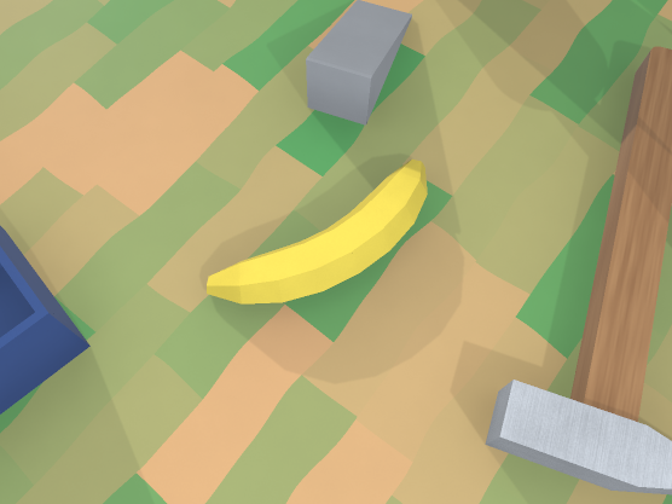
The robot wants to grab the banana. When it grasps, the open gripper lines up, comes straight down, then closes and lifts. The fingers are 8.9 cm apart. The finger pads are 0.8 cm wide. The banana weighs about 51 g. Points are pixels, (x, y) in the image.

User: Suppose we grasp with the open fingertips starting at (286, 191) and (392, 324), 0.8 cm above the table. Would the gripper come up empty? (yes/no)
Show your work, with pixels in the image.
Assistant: Way in: clear.
The fingers overlap it by 1.7 cm from their tips.
Width at the pads: 2.9 cm
Once gripped, the pads press on it head-on.
Weight: about 51 g
Center of mass: (336, 243), 0.5 cm horizontally from the middle of where it's gripped
The pads can hold that.
Answer: no
